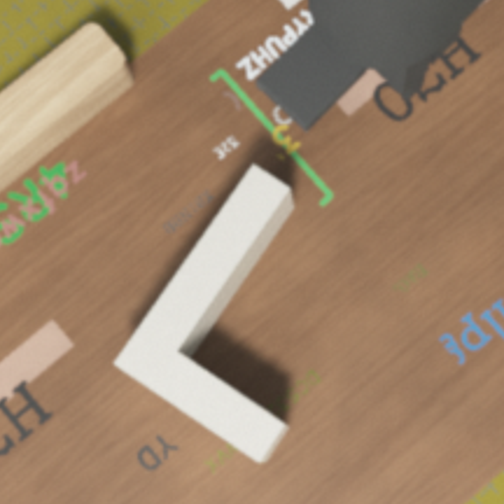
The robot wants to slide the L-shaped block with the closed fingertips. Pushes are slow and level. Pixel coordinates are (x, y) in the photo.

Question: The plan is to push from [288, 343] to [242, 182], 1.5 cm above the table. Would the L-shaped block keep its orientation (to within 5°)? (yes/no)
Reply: no

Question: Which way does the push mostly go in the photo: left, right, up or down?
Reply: up
